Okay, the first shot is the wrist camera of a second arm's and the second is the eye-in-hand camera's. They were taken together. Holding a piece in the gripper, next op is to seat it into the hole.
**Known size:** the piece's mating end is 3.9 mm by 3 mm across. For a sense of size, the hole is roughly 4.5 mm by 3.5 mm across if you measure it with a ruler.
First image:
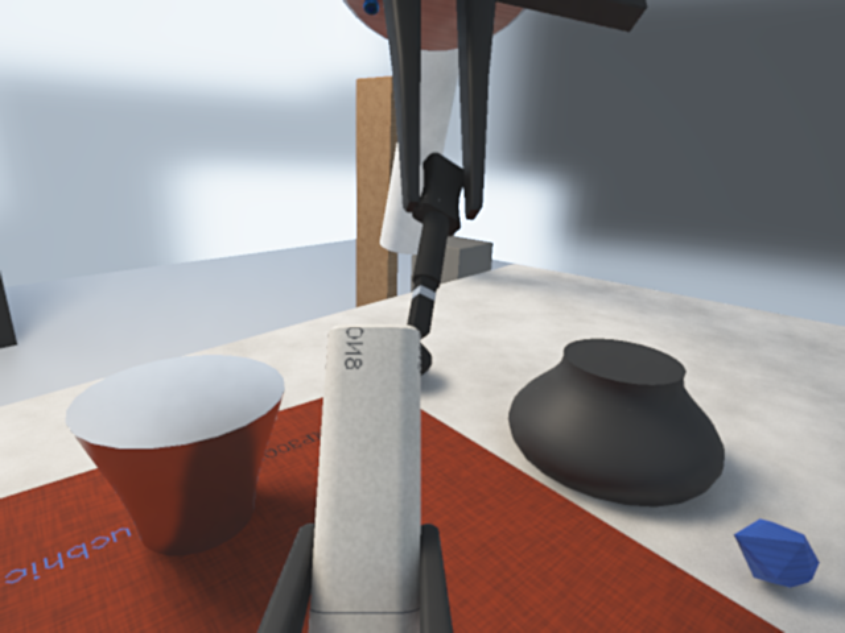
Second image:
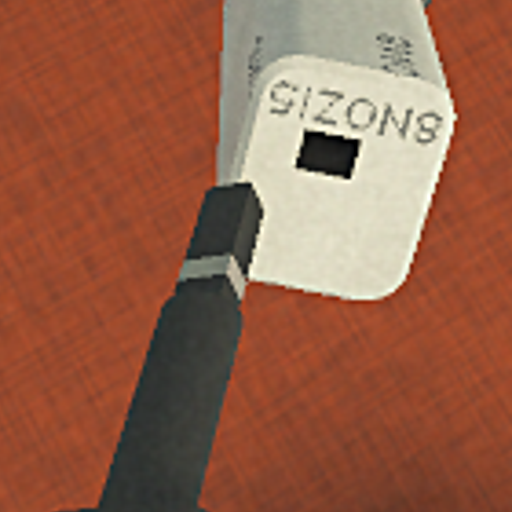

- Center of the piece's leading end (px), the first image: [417, 334]
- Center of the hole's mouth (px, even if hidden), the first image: [382, 336]
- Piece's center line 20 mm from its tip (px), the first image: [430, 256]
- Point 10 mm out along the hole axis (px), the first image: [383, 286]
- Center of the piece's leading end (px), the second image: [236, 195]
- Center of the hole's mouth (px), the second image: [328, 154]
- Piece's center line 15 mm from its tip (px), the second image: [195, 340]
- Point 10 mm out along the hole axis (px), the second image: [335, 222]
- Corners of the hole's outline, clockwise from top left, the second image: [306, 129], [360, 141], [349, 178], [295, 167]
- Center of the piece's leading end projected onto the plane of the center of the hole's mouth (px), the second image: [237, 185]
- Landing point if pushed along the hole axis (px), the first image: [417, 342]
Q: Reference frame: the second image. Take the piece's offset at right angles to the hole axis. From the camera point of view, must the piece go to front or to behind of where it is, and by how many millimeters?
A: To front, 2.4 mm
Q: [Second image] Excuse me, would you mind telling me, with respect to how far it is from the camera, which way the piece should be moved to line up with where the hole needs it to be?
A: Nearer the camera
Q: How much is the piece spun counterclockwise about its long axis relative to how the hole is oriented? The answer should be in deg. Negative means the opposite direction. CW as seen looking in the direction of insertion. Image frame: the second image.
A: +33
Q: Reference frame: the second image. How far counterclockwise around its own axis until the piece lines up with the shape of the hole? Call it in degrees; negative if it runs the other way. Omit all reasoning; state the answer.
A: -33
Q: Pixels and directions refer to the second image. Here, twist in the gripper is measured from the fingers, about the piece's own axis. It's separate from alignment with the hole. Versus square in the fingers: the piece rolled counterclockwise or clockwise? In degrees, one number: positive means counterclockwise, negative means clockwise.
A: +21
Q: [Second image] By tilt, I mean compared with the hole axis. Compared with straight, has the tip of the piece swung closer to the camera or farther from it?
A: closer
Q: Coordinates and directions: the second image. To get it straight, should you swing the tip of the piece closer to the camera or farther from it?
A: farther
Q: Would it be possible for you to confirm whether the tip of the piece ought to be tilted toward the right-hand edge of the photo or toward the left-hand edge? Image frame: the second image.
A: It ought to be tilted toward the left-hand edge.
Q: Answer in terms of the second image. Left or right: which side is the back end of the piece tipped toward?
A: Left
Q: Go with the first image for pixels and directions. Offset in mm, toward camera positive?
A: -4.1 mm
